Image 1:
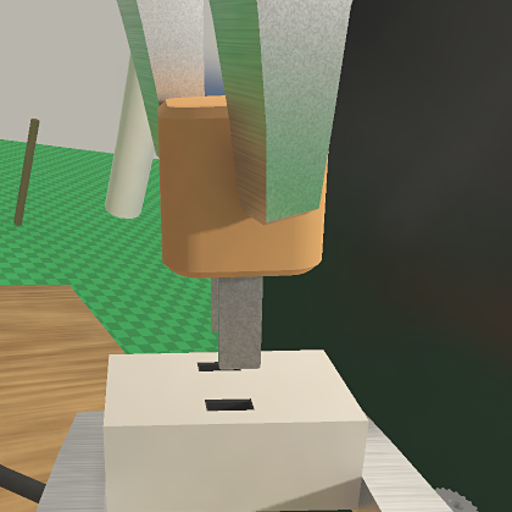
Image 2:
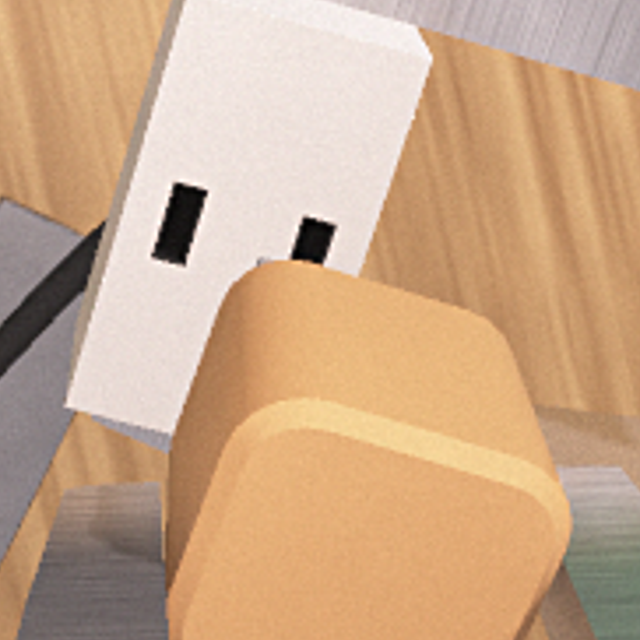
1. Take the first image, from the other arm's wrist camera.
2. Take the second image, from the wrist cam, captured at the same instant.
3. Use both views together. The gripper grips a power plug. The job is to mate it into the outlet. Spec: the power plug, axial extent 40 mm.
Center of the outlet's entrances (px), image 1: [223, 384]
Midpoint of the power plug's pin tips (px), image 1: [233, 348]
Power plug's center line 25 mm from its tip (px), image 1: [235, 201]
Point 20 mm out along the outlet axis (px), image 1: [226, 283]
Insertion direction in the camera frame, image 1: [0.02, 0.95, 0.31]
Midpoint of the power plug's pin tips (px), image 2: [323, 308]
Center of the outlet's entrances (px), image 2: [243, 241]
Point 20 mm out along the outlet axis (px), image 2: [252, 337]
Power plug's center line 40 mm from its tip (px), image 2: [366, 587]
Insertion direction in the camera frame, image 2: [0.00, -0.27, 0.96]
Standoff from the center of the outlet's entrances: 11 mm
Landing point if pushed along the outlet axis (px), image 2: [313, 256]
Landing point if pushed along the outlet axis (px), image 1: [231, 406]

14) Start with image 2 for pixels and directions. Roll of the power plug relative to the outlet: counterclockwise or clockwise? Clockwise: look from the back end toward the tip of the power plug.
Clockwise

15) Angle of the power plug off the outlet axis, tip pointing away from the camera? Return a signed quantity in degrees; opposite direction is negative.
-1

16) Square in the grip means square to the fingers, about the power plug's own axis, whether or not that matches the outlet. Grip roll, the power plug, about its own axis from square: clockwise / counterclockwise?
Clockwise

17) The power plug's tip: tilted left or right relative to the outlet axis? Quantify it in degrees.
Right, 1°

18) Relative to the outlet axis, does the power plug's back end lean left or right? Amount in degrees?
Left, 1°

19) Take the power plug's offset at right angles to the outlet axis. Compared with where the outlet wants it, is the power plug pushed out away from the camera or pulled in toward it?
Pushed out

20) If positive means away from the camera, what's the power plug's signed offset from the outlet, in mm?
+3 mm

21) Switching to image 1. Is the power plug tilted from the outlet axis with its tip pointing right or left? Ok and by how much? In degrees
Right, 1°

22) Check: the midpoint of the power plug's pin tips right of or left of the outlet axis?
Right

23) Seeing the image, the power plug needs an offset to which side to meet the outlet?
The left
